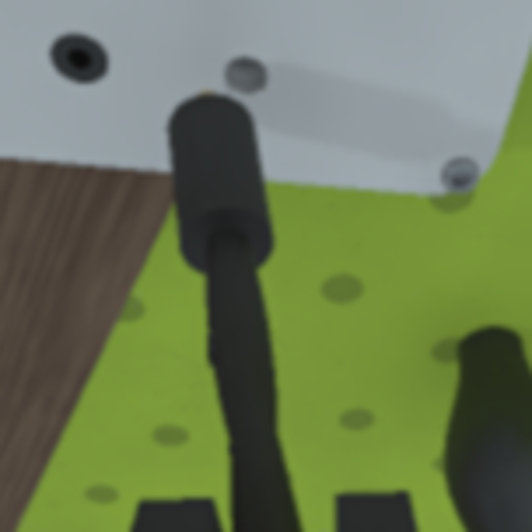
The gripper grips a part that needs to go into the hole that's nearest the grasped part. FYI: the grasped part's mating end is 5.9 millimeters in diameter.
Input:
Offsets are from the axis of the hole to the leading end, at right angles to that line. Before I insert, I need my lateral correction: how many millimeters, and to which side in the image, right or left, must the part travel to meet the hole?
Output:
6 mm, right
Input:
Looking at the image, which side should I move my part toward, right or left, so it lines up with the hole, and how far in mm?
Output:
Right, 6 mm
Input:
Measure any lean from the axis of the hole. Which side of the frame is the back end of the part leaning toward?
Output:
Right
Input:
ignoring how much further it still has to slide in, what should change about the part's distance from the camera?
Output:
make it closer
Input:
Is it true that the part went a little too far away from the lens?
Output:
Yes
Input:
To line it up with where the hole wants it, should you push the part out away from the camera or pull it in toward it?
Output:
Pull in
